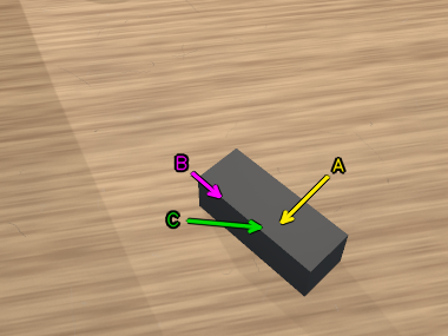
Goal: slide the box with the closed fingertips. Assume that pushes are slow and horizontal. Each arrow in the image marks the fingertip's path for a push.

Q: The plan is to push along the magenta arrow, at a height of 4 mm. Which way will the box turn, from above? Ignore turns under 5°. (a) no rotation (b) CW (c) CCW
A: a
